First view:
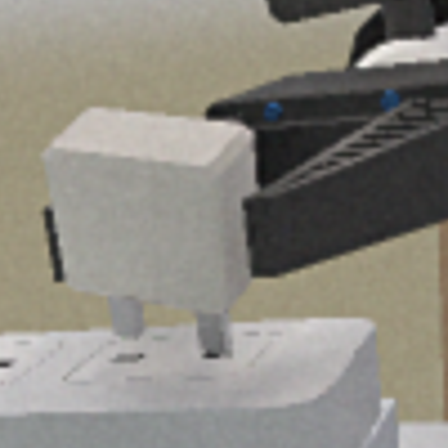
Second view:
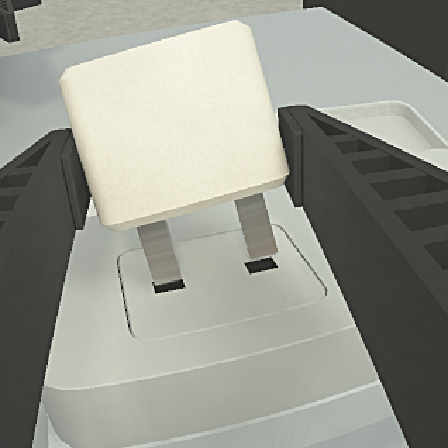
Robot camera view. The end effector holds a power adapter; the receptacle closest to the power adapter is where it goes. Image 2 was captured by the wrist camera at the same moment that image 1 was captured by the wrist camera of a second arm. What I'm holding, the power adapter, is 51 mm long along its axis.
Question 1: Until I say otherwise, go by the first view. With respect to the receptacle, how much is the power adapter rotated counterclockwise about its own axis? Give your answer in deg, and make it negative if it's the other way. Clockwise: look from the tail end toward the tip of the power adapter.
-9
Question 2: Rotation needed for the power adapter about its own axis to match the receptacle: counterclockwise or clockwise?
Counterclockwise
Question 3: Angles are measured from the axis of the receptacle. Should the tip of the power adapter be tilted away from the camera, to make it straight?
No
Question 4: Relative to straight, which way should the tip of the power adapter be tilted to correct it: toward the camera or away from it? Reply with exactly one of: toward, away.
toward
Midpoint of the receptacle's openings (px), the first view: [172, 356]
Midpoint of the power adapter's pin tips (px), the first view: [172, 342]
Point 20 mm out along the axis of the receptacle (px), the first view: [160, 269]
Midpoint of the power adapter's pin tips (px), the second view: [216, 268]
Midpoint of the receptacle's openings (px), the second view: [215, 275]
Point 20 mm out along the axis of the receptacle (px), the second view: [209, 200]
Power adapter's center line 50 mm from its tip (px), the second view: [154, 51]
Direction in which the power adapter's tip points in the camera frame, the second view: [0.27, 0.96, 0.05]
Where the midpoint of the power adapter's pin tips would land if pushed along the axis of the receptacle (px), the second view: [217, 278]
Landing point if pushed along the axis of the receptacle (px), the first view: [174, 354]
